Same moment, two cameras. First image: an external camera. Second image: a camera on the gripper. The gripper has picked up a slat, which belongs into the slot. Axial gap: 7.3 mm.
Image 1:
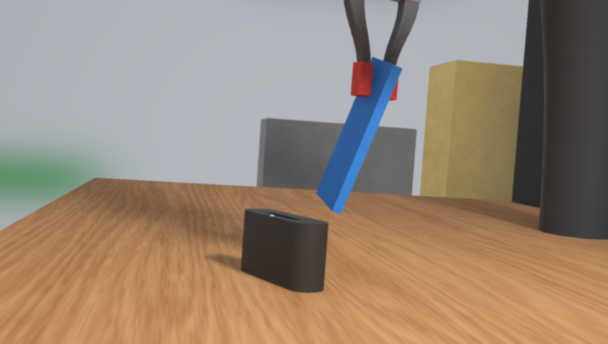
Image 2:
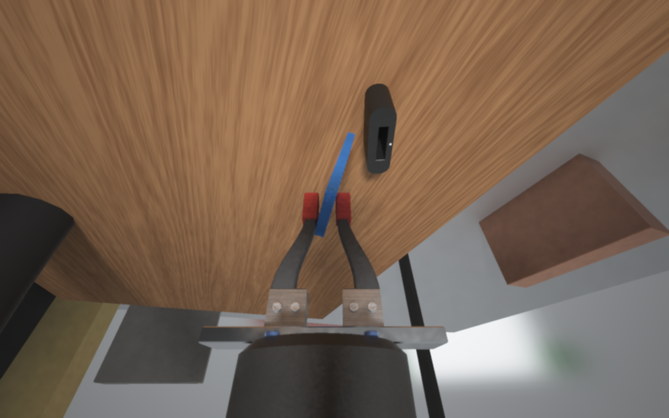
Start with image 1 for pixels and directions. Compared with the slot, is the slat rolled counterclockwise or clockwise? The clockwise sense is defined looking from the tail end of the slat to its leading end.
Clockwise
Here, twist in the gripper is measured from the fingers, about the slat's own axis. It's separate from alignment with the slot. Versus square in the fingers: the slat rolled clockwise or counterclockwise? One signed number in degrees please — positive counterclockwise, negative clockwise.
-14
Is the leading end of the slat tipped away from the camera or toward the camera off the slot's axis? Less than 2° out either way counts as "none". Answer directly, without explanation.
Away
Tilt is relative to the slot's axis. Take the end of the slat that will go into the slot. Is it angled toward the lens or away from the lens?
Away from the lens
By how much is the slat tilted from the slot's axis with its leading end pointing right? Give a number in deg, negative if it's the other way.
-18
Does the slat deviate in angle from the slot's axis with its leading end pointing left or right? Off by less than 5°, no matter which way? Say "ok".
Left
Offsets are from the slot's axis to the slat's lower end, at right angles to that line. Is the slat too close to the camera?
No.
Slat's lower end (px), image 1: (328, 203)
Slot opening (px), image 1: (282, 215)
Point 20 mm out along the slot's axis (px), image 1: (285, 180)
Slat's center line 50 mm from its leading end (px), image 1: (360, 124)
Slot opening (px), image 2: (382, 144)
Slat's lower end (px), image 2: (346, 151)
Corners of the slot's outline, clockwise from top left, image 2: (379, 127), (388, 126), (384, 159), (376, 160)
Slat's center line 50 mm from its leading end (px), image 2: (336, 180)
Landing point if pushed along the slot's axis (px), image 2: (345, 145)
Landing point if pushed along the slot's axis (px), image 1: (327, 215)
